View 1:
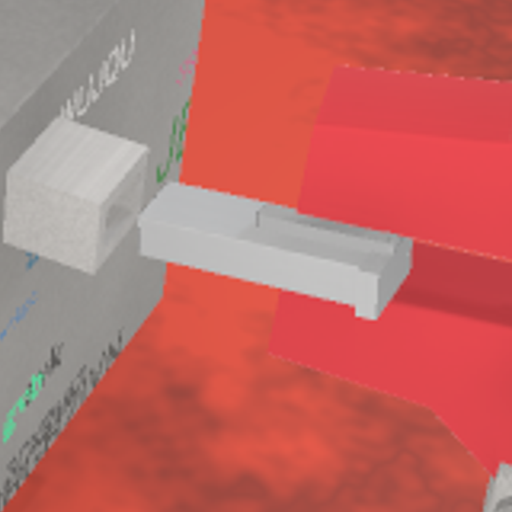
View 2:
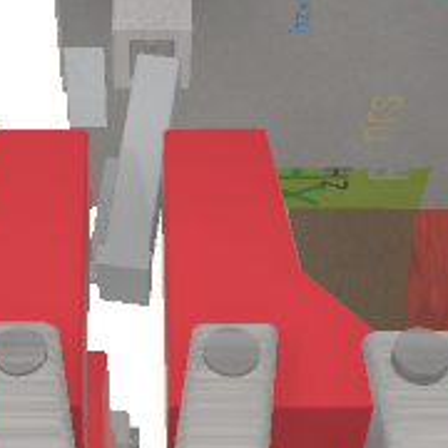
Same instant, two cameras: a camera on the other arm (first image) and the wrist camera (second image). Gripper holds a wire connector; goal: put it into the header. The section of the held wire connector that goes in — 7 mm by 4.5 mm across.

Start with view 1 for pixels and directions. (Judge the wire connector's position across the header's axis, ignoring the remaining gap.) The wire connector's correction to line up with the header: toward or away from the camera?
Toward
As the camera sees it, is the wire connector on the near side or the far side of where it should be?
the far side
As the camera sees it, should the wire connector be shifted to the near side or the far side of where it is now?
the near side
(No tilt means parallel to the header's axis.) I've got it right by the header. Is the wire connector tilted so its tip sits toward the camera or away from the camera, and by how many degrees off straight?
Tip away from the camera, 6.9°
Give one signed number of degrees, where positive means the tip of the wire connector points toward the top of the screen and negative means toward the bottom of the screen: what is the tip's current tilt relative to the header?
-5.5
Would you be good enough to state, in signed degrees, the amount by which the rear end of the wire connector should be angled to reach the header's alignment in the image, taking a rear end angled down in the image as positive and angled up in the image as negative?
+5.5°
